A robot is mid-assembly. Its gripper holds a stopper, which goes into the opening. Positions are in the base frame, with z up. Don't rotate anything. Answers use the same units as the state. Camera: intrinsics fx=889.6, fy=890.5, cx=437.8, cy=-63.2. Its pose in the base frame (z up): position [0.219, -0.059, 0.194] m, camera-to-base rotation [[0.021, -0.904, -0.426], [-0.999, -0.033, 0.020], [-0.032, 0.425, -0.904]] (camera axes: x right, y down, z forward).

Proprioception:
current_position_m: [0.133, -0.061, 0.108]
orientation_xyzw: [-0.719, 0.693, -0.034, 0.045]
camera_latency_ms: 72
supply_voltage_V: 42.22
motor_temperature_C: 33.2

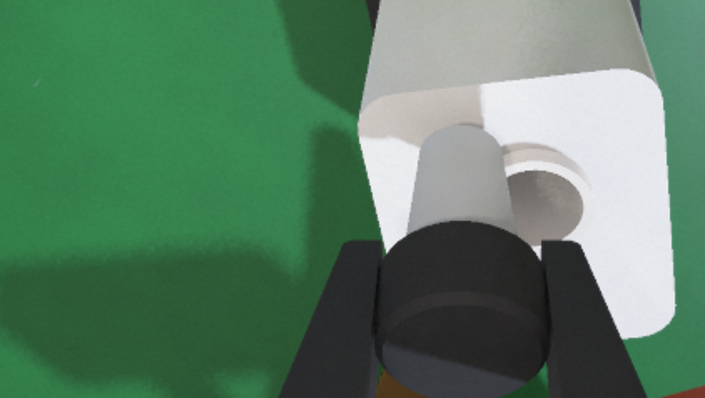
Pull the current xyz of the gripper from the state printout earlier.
[0.133, -0.061, 0.108]
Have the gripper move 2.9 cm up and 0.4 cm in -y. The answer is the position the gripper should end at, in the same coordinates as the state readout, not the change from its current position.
[0.133, -0.065, 0.137]
